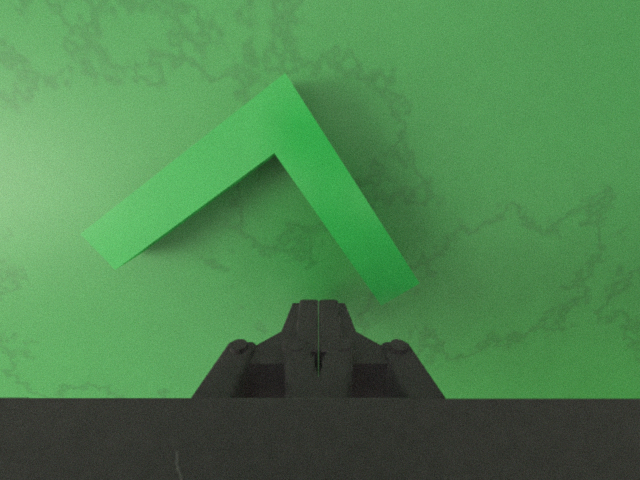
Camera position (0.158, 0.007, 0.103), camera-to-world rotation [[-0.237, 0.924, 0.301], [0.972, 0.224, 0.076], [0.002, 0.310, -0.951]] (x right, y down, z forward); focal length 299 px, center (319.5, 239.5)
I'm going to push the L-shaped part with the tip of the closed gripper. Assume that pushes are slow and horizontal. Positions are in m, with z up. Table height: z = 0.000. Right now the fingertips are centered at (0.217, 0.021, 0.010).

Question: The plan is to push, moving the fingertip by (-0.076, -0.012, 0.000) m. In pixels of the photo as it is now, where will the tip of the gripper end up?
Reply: (342, 79)

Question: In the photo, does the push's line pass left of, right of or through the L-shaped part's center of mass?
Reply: Right of it

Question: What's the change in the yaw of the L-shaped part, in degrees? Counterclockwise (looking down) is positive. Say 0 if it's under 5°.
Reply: 58

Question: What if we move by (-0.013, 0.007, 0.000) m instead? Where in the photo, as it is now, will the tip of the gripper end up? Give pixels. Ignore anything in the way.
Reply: (346, 290)
